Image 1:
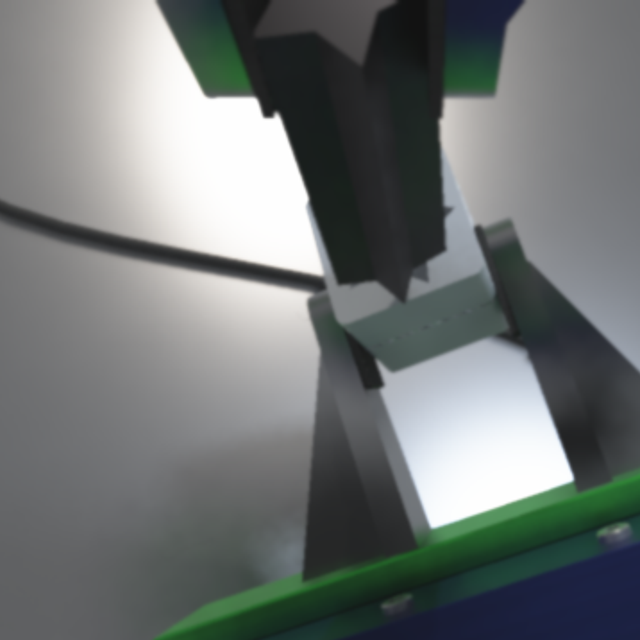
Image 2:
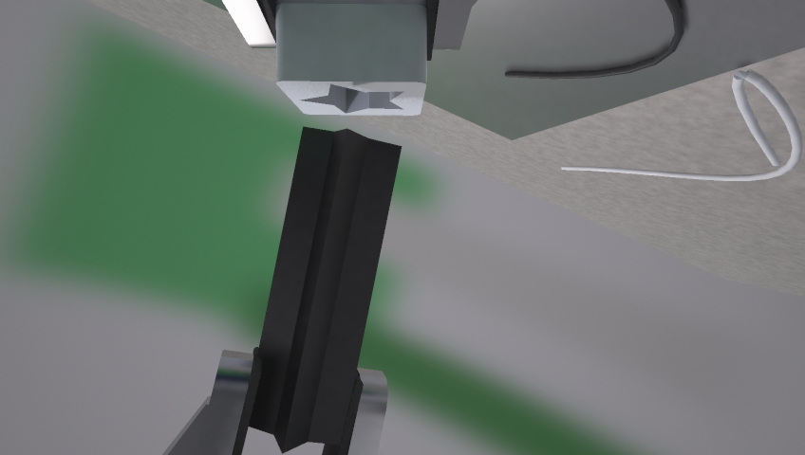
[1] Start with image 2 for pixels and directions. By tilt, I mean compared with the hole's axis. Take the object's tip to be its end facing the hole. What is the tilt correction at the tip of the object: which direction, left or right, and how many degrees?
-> Left, 11°
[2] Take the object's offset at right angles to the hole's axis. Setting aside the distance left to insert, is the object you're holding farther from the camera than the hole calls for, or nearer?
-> Nearer
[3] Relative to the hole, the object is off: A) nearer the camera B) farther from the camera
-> A
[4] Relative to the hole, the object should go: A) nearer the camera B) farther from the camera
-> B
